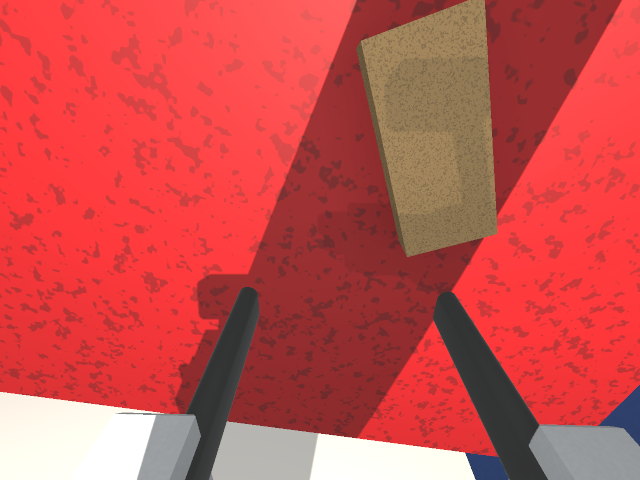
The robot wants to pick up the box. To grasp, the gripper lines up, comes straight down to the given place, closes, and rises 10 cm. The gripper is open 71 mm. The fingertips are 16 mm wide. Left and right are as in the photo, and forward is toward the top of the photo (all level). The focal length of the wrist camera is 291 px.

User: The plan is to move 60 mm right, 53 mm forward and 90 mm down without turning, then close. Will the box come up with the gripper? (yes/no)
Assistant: no

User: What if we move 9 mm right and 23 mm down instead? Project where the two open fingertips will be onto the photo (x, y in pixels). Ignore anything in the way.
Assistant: [287, 271] and [436, 274]

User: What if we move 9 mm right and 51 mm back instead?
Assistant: [287, 386] and [434, 390]
